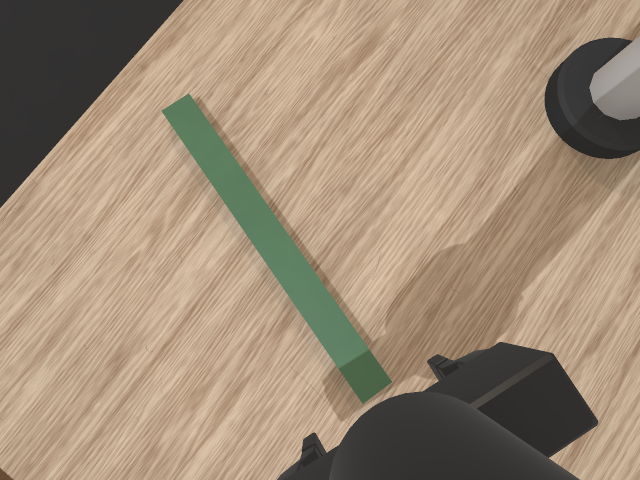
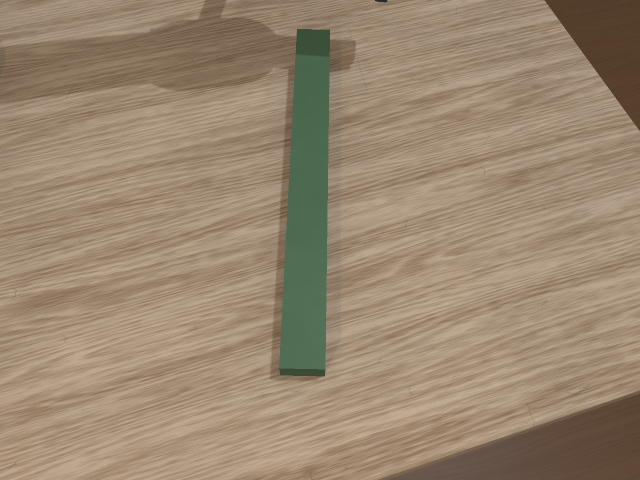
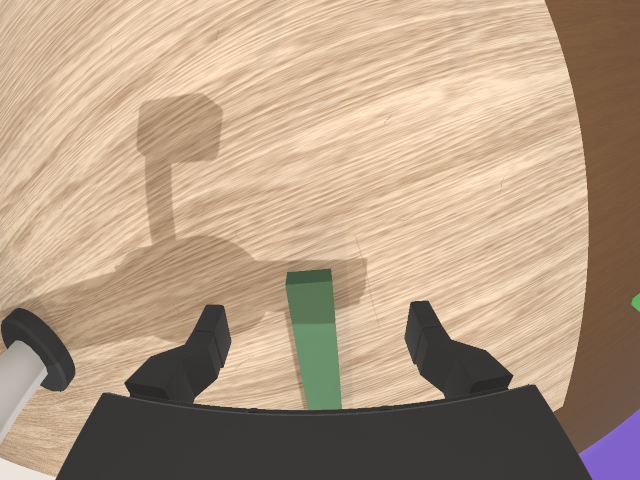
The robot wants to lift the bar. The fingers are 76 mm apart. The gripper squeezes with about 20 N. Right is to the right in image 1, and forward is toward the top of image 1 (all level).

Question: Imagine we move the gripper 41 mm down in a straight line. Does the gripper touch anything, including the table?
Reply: No.
